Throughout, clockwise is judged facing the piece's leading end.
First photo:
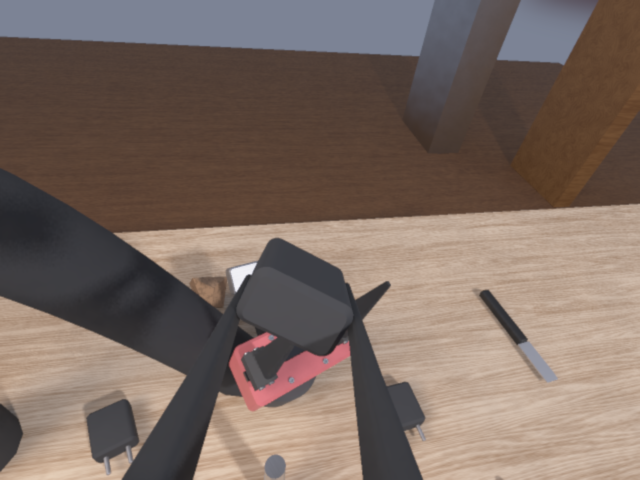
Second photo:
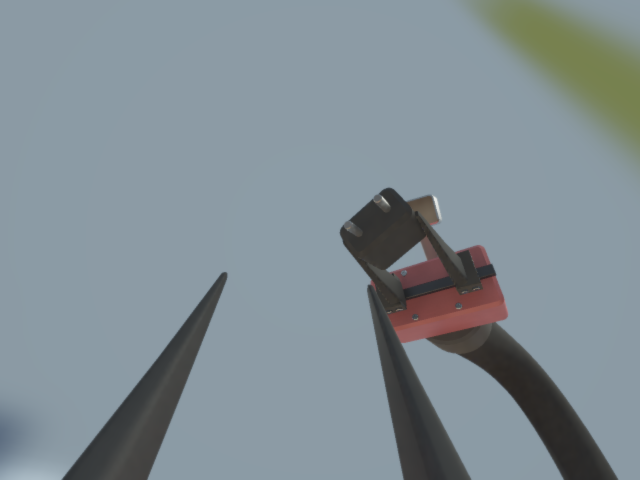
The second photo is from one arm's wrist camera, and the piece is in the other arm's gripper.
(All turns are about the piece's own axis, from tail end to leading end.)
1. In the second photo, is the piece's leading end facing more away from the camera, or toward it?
Toward
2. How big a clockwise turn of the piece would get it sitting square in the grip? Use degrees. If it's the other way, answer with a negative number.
23
